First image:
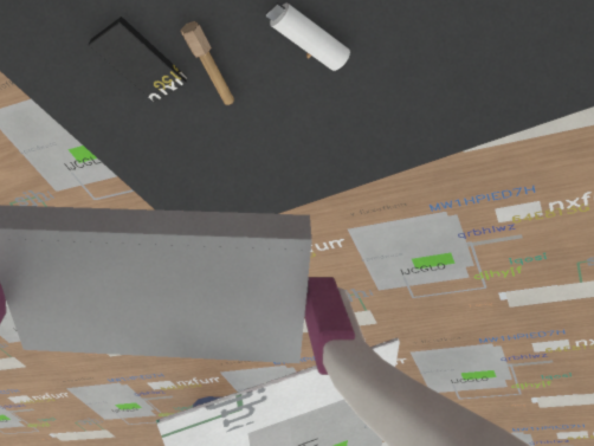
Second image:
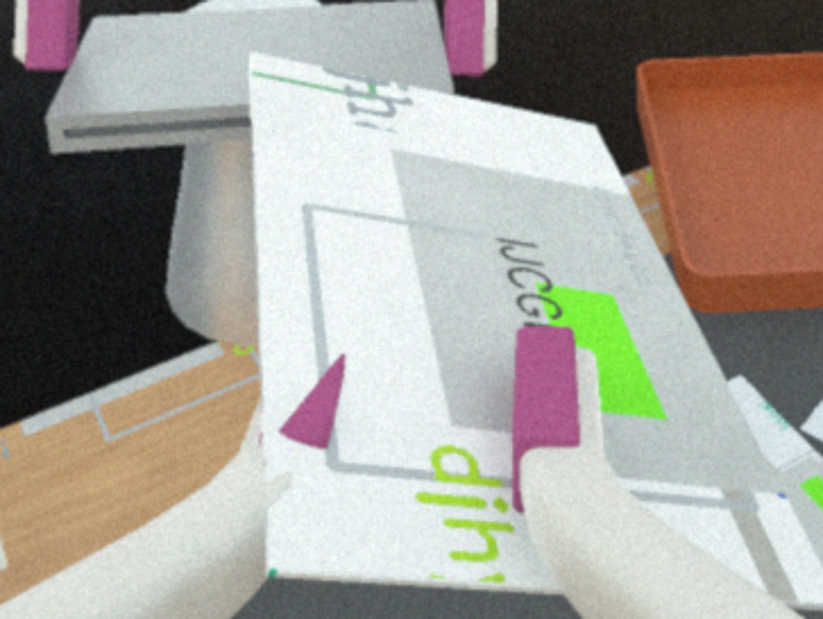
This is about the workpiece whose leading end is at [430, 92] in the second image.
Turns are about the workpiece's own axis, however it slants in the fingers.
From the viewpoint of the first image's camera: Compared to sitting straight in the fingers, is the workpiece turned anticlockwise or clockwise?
Anticlockwise

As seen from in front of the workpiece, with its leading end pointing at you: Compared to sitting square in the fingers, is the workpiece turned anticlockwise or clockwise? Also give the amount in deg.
Anticlockwise, 21.2°

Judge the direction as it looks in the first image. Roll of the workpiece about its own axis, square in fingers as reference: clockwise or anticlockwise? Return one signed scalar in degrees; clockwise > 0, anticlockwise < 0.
-21.2

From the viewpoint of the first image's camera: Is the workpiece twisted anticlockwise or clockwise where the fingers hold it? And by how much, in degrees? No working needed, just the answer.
Anticlockwise, 21.2°
